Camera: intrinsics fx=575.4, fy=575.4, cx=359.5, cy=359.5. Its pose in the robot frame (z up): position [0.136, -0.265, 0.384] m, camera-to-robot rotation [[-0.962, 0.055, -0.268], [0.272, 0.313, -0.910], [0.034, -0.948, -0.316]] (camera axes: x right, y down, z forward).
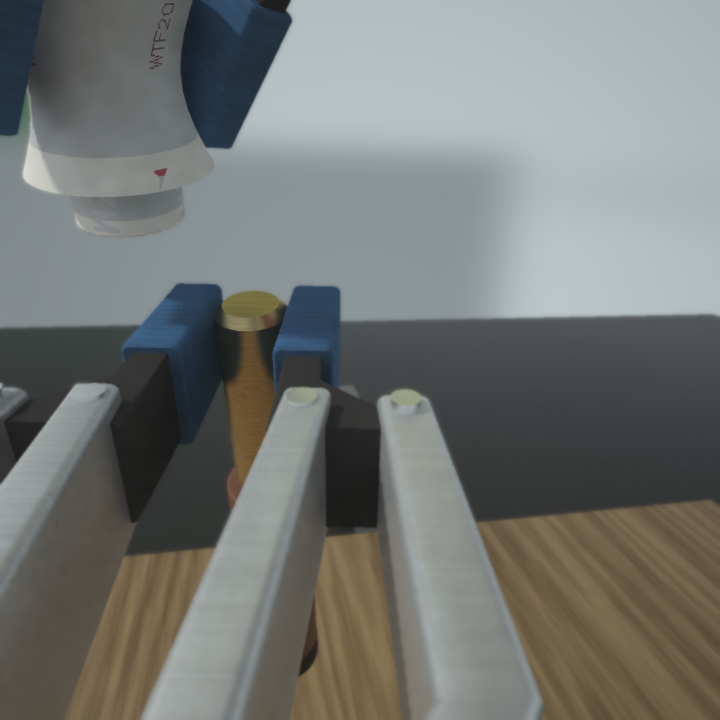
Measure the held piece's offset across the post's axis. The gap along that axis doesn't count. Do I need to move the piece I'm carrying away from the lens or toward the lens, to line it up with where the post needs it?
I need to move it toward the lens.

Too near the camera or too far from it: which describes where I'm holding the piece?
Too far from it.

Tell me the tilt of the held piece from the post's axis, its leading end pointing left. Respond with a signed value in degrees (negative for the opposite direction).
1

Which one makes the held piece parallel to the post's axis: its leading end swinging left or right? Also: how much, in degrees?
right, 1°

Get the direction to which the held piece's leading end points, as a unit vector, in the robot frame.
[-0.07, -0.28, -0.96]

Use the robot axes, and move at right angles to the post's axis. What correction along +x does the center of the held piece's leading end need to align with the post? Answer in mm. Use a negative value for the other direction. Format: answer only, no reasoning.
-23

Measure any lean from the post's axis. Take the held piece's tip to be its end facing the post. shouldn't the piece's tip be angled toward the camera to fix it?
yes

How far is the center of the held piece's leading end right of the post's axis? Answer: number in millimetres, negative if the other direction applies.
-22

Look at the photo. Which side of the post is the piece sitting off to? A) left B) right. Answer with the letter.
A
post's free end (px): (250, 303)
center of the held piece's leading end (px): (132, 217)
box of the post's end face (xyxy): [221, 290, 279, 317]
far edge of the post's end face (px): (246, 291)
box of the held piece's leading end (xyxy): [76, 199, 185, 237]
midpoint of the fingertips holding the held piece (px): (93, 107)
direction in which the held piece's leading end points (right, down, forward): [-0.04, 0.82, 0.57]
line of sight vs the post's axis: 62°
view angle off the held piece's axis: 69°
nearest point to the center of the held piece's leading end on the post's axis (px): (245, 251)
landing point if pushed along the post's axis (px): (142, 265)
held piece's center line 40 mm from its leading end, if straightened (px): (89, 12)
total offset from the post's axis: 34 mm
